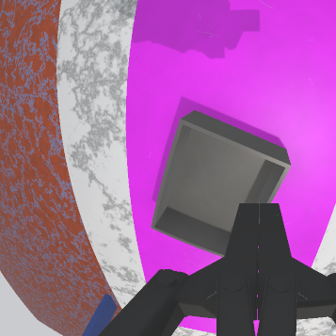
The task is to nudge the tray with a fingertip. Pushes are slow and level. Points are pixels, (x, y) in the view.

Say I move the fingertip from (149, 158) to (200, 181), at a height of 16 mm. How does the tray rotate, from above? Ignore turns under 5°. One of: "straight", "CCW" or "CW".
straight
